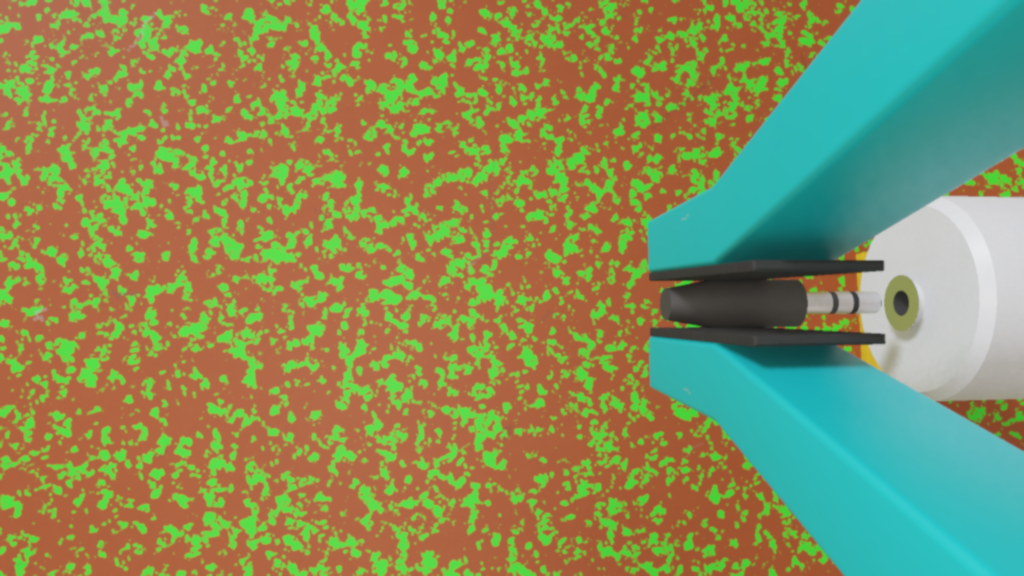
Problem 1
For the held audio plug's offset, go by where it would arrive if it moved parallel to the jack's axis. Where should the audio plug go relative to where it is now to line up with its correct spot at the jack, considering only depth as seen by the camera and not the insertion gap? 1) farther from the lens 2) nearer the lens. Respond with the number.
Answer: 1

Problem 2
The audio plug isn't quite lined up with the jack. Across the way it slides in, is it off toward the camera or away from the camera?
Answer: toward

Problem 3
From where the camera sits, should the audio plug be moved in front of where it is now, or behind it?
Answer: behind
